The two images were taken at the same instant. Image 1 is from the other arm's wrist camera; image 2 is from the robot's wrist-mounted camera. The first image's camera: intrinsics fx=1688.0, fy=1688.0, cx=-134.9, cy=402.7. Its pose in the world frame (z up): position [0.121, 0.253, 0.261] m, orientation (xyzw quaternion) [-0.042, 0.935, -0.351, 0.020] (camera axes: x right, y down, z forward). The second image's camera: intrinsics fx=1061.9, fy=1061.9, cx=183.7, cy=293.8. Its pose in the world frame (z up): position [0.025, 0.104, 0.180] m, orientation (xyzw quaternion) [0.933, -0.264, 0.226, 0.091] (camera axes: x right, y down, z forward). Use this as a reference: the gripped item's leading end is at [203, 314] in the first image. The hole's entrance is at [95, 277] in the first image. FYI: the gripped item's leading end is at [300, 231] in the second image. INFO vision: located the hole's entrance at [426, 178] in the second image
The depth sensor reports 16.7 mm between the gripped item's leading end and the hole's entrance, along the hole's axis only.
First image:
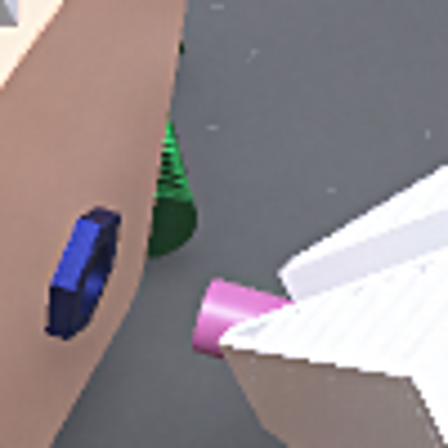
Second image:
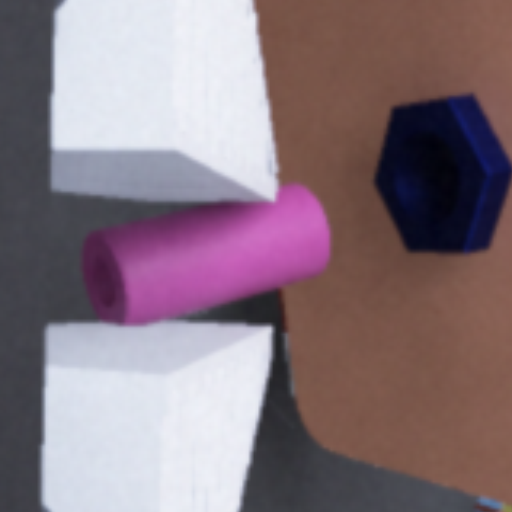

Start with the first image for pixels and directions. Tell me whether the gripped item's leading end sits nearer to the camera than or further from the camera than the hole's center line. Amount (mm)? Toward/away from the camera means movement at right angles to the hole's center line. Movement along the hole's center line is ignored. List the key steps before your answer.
The first image: tip at [203, 314], hole at [95, 277]
The second image: tip at [300, 231], hole at [426, 178]
Let g be the gap along the axis, d the offset away from the first image's camera, and s the offset downward in the first image
s ≈ 0.0 mm
In the first image it looks 17.5 mm out along the axis: 0.98 g + 0.21 d = 17.5
In the second image it looks 3.7 mm across the axis (down is positive): 0.65 d - 0.76 s = 3.7
Solving: g = 16.6 mm, d = 5.7 mm
Final answer: Further, 5.7 mm
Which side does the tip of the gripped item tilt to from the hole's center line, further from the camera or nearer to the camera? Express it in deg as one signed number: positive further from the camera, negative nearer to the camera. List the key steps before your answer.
If it were straight, the gripped item would be seen about 82° from end-on
It's seen about 84° from end-on
Its rear end leans 84 - 82 = 2° further from the camera, so its tip points nearer to the camera
Final answer: -2
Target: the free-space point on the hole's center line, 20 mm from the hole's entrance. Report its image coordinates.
[219, 320]
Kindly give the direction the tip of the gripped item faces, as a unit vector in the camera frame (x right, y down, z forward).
[-0.92, -0.30, 0.27]
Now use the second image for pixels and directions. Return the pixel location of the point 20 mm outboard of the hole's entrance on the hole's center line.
[292, 200]
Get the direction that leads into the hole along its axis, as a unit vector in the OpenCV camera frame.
[0.87, -0.18, 0.46]
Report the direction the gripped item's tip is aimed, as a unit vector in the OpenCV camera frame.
[0.86, -0.24, 0.45]
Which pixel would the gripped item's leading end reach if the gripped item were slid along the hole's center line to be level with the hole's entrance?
[407, 211]
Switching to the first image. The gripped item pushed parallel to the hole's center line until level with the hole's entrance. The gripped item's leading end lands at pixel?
[103, 280]
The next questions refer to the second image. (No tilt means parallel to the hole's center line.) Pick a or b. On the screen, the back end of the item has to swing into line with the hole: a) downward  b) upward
b
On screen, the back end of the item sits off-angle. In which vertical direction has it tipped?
Down
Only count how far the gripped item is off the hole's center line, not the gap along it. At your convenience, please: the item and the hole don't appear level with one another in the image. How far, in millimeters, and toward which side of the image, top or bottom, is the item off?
Toward the bottom, 3.7 mm
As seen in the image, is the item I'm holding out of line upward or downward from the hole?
downward
